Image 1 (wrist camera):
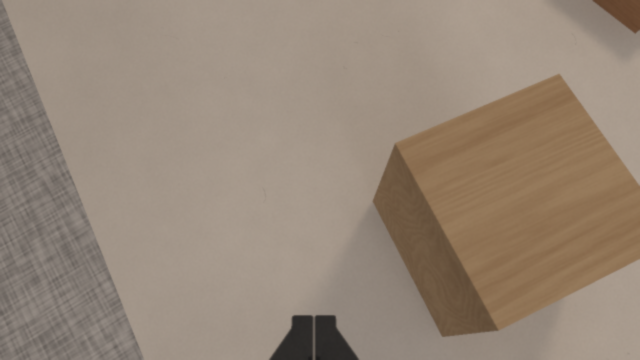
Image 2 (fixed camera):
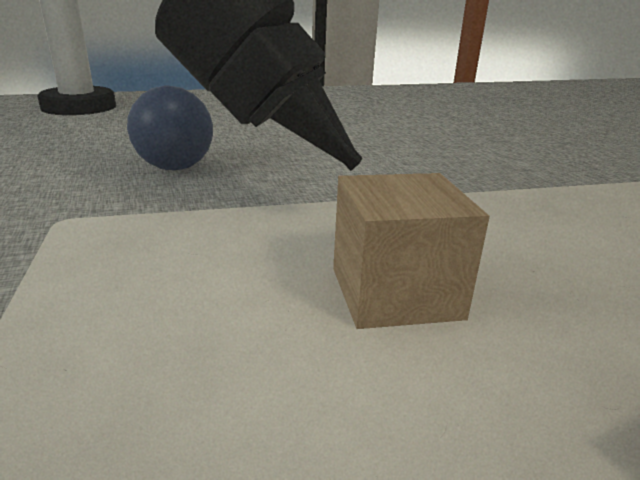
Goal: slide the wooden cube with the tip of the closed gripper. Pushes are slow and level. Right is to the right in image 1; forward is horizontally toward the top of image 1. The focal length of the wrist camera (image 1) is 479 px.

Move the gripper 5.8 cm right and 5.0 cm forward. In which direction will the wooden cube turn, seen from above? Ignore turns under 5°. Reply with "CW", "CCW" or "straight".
CW

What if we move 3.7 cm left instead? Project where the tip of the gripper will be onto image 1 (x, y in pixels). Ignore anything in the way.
[177, 325]

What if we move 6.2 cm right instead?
[538, 325]

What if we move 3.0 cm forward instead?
[314, 219]

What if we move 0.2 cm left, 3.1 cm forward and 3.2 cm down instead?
[307, 239]
